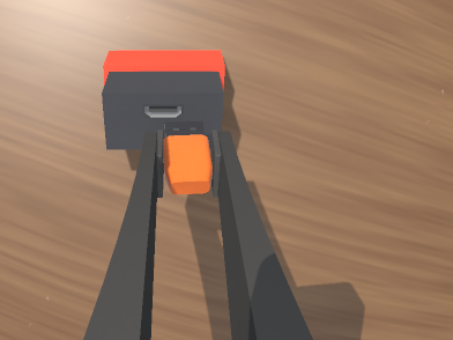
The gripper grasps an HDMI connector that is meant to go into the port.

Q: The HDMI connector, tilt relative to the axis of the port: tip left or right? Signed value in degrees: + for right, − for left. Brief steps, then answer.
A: Tip at (183, 125)
20 mm back along its center line: (187, 165)
If it were straight, that would be at (184, 155)
The difference has a component of 3.8 px right
At about 2.95 px/mm, that's 3.8 / 2.95 = 1.3 mm
Its rear end leans asin(1.3 / 20) = 4° that way, so its tip points left
So: -4

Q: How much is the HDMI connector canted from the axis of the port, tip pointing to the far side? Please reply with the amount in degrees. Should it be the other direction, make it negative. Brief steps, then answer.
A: If it were straight, the HDMI connector would be seen about 30° from end-on
It's seen about 43° from end-on
Its rear end leans 43 - 30 = 13° to the far side, so its tip points to the near side
So: -13

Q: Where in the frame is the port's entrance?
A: (163, 111)

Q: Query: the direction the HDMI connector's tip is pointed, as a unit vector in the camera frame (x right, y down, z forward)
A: [-0.06, -0.64, 0.77]

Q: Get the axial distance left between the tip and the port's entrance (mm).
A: 7.8 mm

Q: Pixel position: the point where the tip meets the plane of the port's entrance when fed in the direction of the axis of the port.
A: (183, 115)

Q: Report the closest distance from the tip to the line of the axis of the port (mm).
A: 8.0 mm
